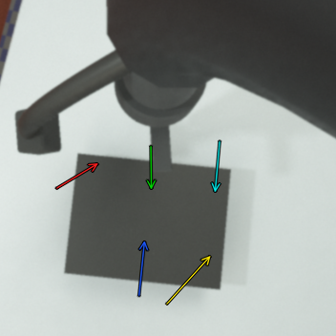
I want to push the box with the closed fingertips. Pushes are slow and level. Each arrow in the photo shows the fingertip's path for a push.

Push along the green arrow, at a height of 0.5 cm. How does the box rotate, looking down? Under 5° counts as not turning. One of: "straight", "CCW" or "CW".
straight
